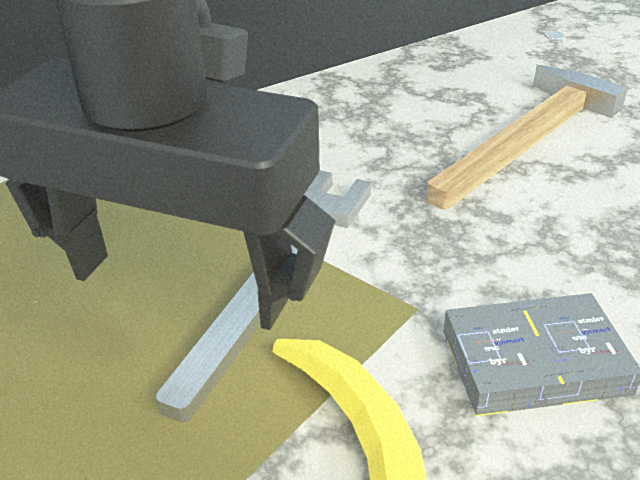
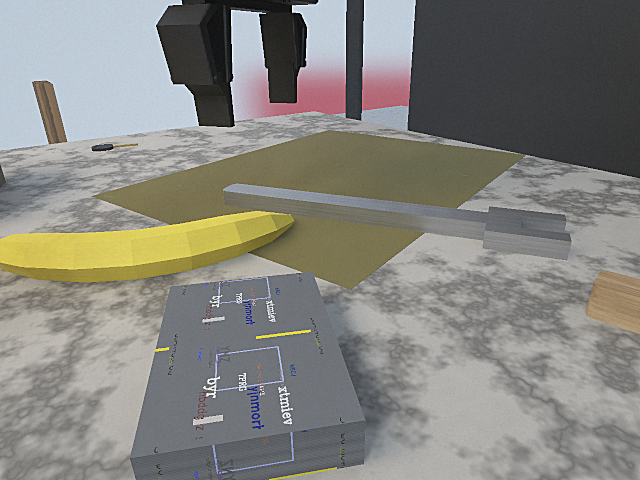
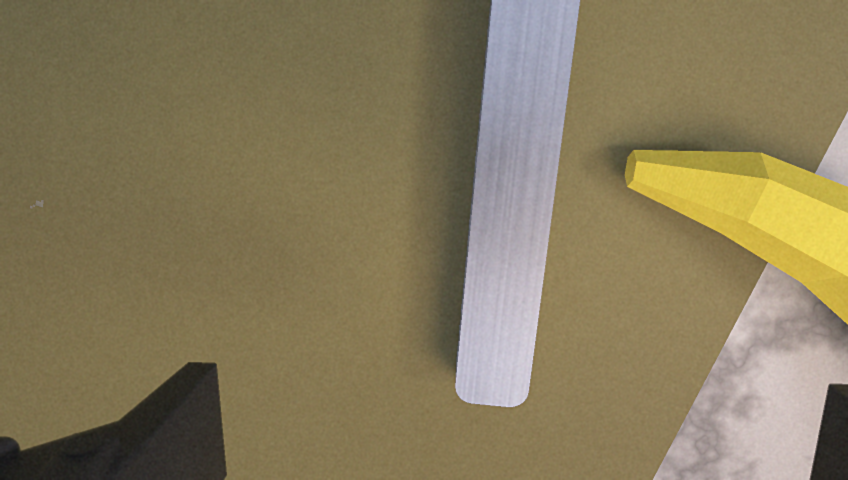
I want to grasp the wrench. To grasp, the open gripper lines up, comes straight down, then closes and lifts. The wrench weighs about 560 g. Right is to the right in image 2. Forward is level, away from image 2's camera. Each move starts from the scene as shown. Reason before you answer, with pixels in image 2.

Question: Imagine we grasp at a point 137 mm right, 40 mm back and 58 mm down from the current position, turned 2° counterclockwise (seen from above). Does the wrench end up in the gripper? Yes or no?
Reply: Open fingertips: (442, 229) and (447, 180)
Their height above the table: 14 mm
Way in: clear.
Between the pads: nothing. They close 2 mm short of it.
Answer: No

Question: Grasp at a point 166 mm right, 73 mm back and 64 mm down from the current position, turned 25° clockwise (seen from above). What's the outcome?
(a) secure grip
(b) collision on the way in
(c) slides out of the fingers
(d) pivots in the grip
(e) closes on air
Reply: Open fingertips: (463, 254) and (532, 206)
Their height above the table: 8 mm
Way in: clear.
The fingers overlap it by 4 mm from their tips.
Width at the pads: 52 mm
Once gripped, the pads press on it about 10° from head-on.
Weight: about 560 g
Center of mass: (389, 214), 76 mm horizontally from the middle of where it's gripped
That's more twist than the pads can resist.
Answer: d

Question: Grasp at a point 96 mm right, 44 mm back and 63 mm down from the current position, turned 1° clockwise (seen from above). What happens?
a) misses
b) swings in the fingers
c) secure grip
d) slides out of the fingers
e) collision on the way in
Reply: Open fingertips: (371, 240) and (402, 189)
Their height above the table: 9 mm
Way in: clear.
The fingers overlap it by 3 mm from their tips.
Width at the pads: 20 mm
Once gripped, the pads press on it head-on.
Weight: about 560 g
Center of mass: (389, 214), 0 mm horizontally from the middle of where it's gripped
The pads can hold that.
Answer: c

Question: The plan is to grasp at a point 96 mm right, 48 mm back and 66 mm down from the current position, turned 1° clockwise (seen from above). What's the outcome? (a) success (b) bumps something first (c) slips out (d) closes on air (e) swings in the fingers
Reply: Open fingertips: (371, 248) and (402, 194)
Their height above the table: 6 mm
Way in: clear.
The fingers overlap it by 6 mm from their tips.
Width at the pads: 20 mm
Once gripped, the pads press on it head-on.
Weight: about 560 g
Center of mass: (389, 214), 1 mm horizontally from the middle of where it's gripped
The pads can hold that.
Answer: a

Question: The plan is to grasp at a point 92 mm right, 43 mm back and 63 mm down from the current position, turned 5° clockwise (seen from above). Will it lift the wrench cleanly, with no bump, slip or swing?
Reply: Open fingertips: (358, 239) and (400, 189)
Their height above the table: 9 mm
Way in: clear.
The fingers overlap it by 3 mm from their tips.
Width at the pads: 20 mm
Once gripped, the pads press on it head-on.
Weight: about 560 g
Center of mass: (389, 214), 5 mm horizontally from the middle of where it's gripped
The pads can hold that.
Answer: Yes
